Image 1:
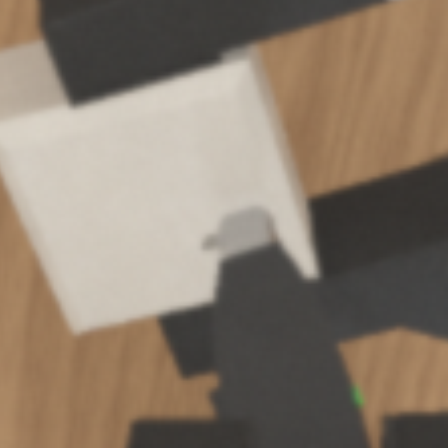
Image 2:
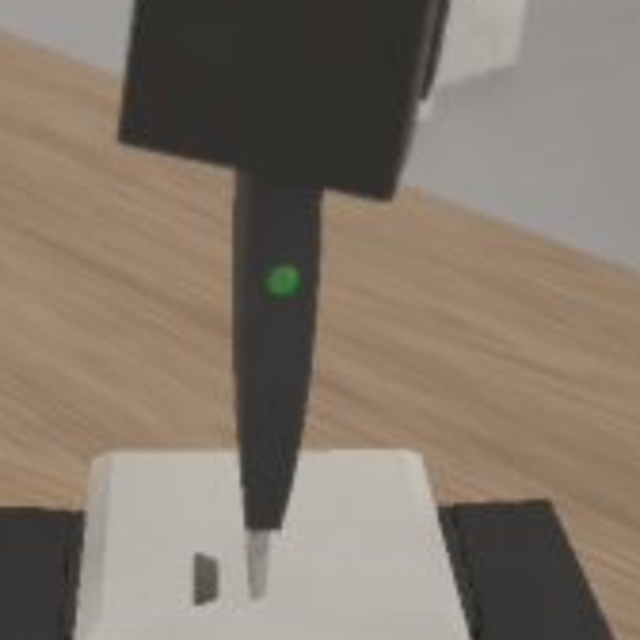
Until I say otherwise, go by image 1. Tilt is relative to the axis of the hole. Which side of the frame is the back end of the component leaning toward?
Right

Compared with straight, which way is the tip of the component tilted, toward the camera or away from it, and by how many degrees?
Away from the camera, 2°

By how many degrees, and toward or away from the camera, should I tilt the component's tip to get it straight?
2 degrees, toward the camera.

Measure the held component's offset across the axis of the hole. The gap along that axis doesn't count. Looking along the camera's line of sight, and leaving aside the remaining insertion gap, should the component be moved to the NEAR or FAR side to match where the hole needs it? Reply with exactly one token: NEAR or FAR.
FAR

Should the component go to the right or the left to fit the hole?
It should go to the left.

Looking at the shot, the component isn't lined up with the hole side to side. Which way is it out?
Right
